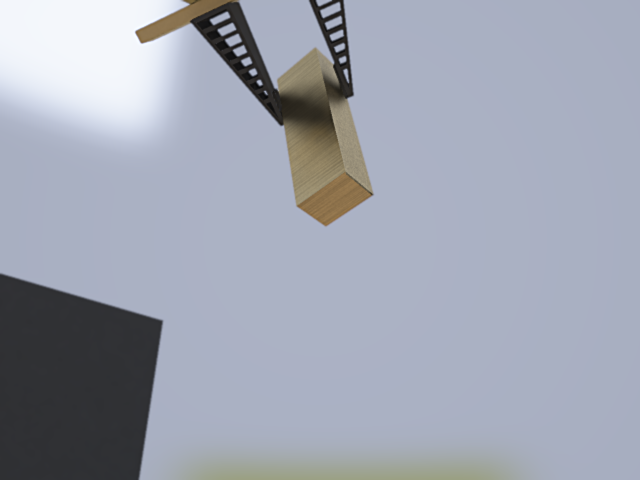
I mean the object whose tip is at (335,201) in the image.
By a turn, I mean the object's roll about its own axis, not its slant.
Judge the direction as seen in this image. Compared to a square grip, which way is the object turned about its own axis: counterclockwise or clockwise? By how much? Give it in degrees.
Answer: 19° counterclockwise
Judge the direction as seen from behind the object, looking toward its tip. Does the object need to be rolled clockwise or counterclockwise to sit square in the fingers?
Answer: Counterclockwise
